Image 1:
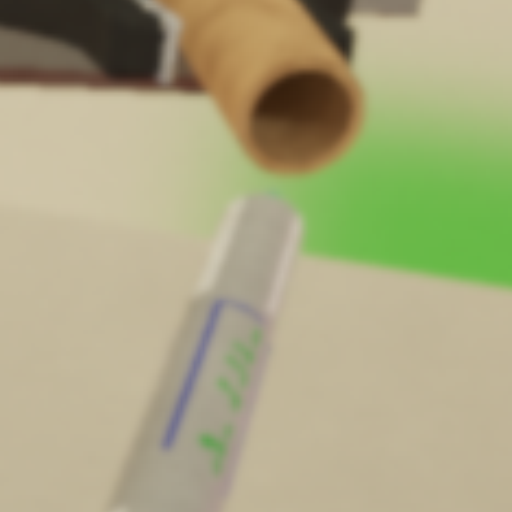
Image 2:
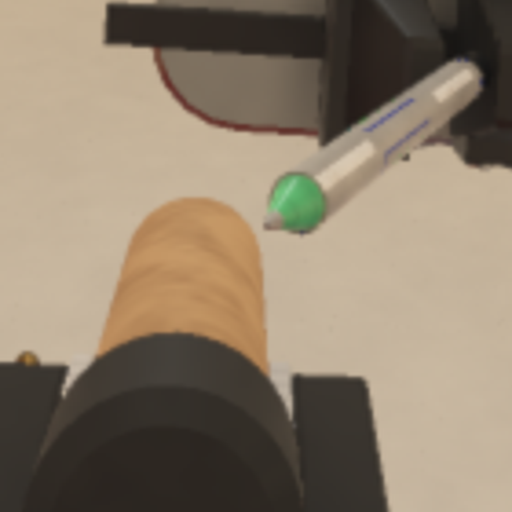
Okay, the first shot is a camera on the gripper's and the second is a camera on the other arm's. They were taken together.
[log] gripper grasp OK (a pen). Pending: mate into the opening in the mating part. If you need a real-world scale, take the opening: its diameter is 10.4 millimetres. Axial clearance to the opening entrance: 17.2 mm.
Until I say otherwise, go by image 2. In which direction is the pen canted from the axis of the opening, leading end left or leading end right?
Left
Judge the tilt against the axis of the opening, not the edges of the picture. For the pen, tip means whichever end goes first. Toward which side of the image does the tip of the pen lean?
Left
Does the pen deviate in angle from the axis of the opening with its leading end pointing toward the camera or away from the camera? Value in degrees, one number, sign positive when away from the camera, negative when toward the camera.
+2
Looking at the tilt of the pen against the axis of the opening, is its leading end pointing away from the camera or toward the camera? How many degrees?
Away, 2 deg
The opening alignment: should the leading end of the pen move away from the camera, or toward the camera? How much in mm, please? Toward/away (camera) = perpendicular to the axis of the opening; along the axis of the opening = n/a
Toward, 0.6 mm
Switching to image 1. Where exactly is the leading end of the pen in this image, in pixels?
(274, 192)
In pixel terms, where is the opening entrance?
(301, 117)
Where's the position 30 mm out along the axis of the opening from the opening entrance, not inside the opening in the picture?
(397, 257)
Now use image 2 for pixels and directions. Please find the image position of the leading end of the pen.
(266, 226)
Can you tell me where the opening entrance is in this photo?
(193, 266)
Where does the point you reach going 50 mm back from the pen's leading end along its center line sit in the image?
(392, 132)
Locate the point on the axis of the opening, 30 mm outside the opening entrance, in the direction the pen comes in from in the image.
(202, 193)
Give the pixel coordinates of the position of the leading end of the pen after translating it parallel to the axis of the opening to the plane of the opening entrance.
(270, 273)
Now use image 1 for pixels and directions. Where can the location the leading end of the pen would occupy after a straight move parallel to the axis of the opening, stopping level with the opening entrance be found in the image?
(229, 117)
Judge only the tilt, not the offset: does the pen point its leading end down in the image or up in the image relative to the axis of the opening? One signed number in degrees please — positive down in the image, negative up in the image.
+4
